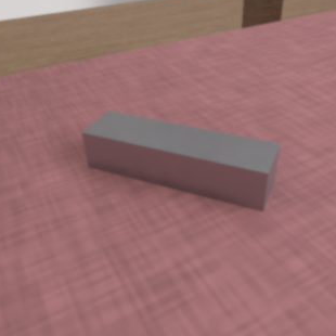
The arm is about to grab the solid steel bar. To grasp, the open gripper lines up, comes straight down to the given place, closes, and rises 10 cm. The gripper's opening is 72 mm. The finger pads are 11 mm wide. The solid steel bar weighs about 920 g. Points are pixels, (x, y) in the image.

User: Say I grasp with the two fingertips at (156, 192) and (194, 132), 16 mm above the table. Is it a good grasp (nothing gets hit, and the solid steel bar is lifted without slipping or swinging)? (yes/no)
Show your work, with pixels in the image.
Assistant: Way in: clear.
The fingers overlap it by 13 mm from their tips.
Width at the pads: 33 mm
Once gripped, the pads press on it head-on.
Weight: about 920 g
Center of mass: (178, 156), 2 mm horizontally from the middle of where it's gripped
The pads can hold that.
Answer: yes
